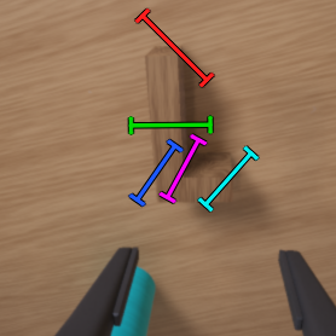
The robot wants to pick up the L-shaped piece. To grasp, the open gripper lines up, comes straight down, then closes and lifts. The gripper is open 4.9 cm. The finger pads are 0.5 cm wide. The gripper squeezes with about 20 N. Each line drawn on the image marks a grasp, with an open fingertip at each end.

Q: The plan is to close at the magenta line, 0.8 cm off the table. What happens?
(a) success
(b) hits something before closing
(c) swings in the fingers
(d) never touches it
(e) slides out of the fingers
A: a
